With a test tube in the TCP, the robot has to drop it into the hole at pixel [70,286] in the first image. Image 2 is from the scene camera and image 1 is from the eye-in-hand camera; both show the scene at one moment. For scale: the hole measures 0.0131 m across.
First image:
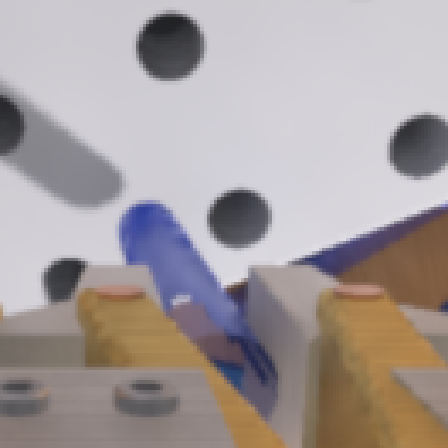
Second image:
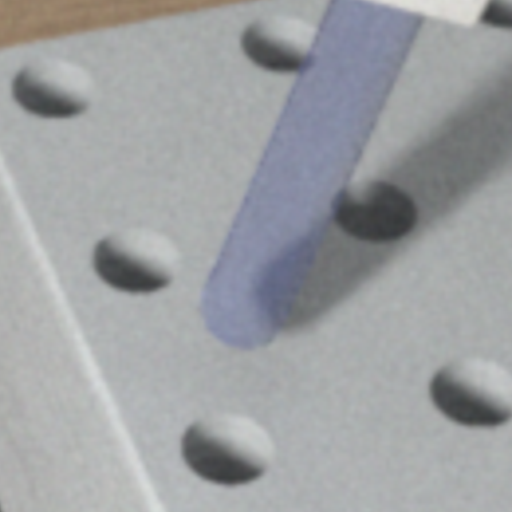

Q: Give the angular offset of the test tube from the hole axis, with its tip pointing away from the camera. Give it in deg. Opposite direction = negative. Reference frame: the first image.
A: 12

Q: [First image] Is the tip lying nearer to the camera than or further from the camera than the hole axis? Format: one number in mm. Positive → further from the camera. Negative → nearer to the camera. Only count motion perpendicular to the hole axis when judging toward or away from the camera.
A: -15

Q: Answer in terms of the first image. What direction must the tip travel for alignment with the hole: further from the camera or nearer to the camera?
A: Further

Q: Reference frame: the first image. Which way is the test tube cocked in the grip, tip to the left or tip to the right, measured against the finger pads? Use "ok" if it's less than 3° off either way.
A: ok

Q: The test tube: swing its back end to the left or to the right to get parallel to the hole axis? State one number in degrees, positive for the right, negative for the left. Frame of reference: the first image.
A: -2

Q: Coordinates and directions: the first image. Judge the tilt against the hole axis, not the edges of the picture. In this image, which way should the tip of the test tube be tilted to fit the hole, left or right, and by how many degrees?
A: Right, 2 degrees
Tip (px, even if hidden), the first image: (147, 230)
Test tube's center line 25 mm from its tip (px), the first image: (158, 254)
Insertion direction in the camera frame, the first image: [0.04, -0.45, 0.89]
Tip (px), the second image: (238, 317)
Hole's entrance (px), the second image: (136, 260)
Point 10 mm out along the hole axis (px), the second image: (140, 212)
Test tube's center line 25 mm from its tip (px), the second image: (289, 204)
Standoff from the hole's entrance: 7 mm
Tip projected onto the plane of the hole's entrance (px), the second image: (234, 350)
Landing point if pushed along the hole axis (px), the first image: (146, 218)

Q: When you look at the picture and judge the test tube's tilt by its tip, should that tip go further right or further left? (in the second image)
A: The tip should go further right.

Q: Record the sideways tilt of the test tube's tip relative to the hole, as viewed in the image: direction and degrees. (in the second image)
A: Left, 12°
